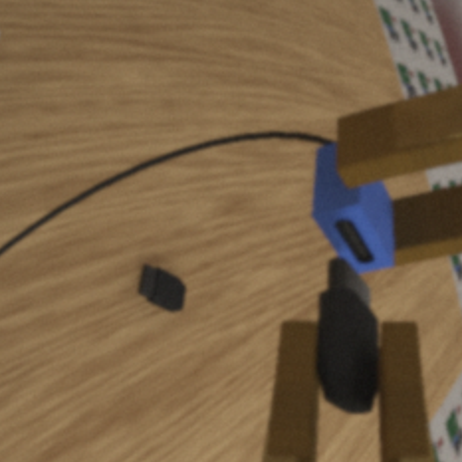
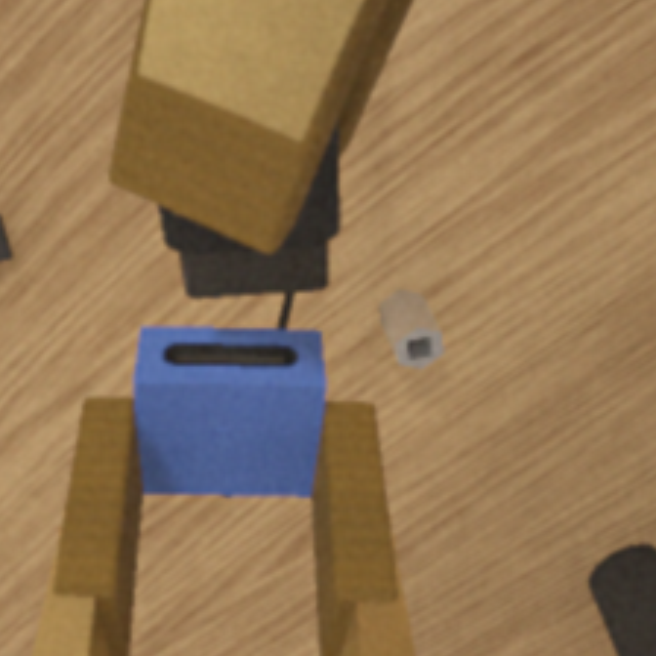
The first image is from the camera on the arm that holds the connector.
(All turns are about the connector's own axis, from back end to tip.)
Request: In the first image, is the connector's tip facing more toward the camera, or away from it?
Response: away

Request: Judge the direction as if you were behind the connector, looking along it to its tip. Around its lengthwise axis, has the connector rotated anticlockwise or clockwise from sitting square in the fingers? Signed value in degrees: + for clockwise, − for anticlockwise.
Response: -22

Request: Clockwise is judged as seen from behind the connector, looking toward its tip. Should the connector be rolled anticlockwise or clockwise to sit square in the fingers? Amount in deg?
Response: 22 deg clockwise
